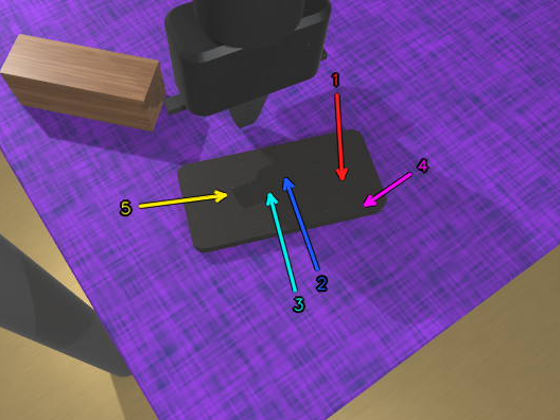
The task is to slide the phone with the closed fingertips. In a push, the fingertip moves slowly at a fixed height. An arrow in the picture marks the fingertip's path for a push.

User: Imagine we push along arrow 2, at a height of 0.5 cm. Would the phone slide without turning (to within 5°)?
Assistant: No.
